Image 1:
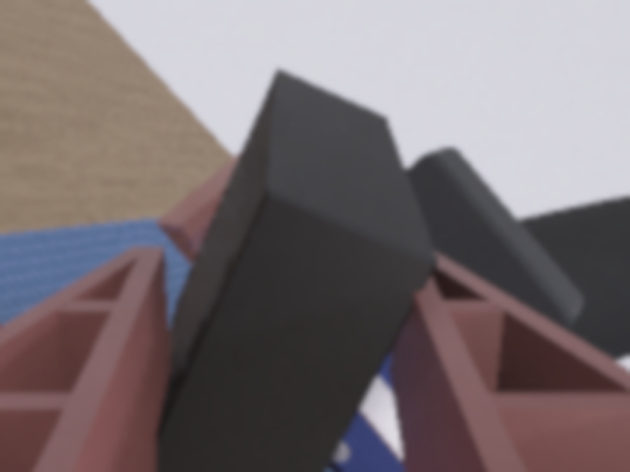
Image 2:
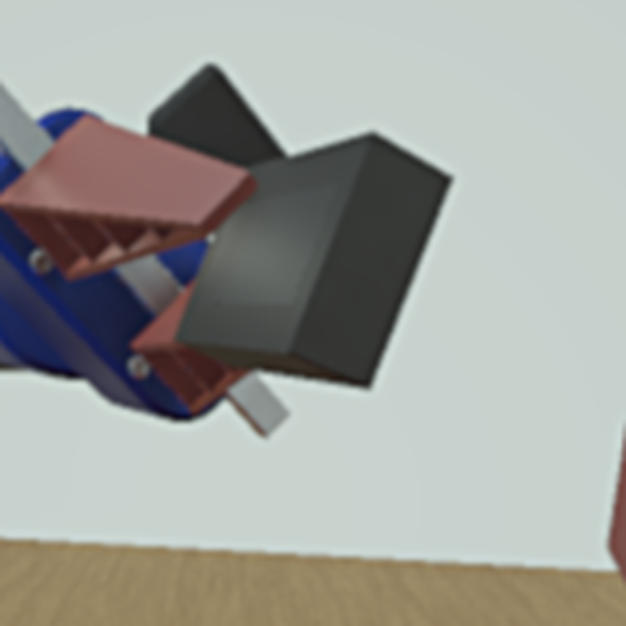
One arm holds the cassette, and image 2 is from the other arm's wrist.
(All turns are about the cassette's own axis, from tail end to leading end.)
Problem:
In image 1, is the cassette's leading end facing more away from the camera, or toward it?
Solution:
Away
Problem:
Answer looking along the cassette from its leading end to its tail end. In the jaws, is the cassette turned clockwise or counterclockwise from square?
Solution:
Counterclockwise
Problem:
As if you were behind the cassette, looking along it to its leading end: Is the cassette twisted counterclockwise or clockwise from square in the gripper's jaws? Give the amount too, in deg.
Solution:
23.7° clockwise
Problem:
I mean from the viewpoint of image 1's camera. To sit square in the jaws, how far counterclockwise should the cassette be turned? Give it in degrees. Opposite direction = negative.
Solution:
+23.7
